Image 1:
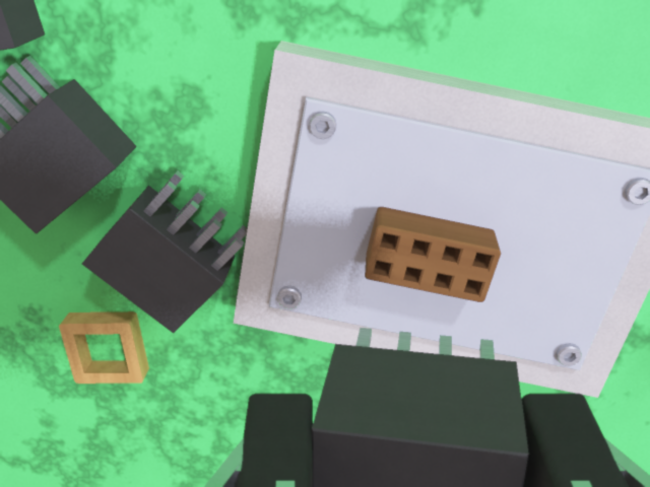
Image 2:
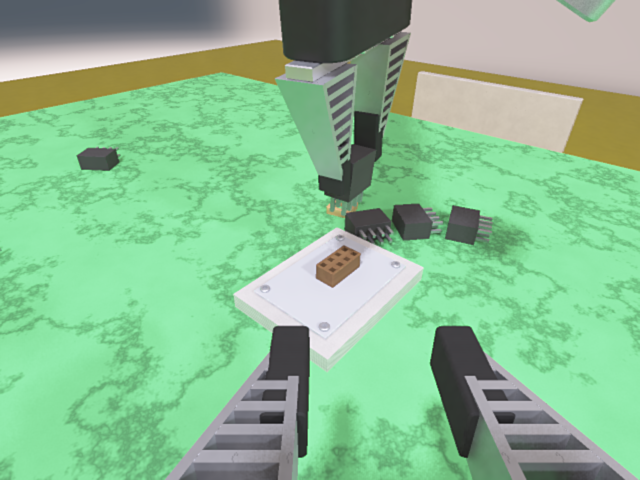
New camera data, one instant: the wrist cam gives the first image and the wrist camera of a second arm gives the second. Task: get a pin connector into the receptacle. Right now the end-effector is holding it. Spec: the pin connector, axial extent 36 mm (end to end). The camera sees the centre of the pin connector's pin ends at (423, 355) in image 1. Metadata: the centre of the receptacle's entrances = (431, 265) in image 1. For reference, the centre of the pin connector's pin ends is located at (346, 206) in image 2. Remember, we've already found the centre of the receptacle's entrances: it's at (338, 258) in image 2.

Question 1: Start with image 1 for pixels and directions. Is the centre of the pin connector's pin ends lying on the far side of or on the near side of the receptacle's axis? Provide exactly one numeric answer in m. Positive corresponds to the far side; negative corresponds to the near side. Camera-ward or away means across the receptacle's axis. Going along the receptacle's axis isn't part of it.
-0.0019
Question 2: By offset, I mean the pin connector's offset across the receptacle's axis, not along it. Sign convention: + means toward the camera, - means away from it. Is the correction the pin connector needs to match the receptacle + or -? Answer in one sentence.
The correction is -.
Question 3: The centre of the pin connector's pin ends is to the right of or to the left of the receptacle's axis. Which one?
Left
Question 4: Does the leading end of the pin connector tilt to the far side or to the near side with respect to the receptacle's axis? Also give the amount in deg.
2° to the far side
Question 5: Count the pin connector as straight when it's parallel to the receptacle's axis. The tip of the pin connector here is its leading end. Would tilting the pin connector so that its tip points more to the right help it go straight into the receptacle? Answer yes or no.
no
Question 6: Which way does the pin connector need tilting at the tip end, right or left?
Left
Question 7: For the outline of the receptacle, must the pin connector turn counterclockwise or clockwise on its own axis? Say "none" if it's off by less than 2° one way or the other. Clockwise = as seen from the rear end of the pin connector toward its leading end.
Clockwise
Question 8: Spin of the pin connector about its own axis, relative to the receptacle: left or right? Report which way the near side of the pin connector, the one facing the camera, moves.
Left
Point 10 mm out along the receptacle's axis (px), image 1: (433, 285)
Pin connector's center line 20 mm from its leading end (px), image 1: (419, 419)
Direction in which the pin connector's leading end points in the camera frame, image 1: [0.17, -0.43, 0.89]
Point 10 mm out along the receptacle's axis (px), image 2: (339, 247)
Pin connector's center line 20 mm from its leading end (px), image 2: (349, 177)
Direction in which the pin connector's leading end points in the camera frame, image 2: [-0.08, 0.86, 0.51]
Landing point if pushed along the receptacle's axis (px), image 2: (343, 256)
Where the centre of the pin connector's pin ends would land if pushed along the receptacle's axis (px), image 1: (417, 260)
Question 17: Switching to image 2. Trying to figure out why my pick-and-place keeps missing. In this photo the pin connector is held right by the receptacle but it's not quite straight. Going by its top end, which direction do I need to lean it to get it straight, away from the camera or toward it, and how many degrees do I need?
Toward the camera, 4°
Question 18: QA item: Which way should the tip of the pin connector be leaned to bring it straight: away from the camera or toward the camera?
The tip should be leaned 4° away from the camera.
